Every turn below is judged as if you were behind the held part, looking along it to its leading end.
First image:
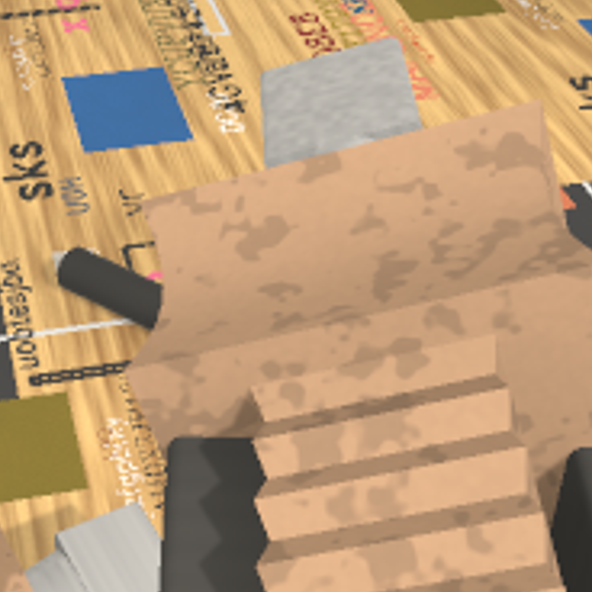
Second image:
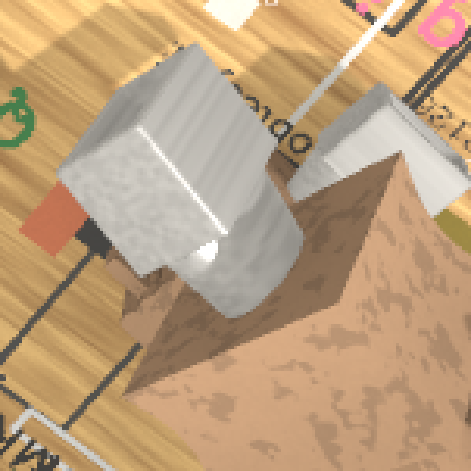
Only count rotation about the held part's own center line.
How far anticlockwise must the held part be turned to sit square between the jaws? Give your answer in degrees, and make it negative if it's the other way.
-18

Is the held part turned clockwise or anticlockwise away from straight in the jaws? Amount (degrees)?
anticlockwise, 18°
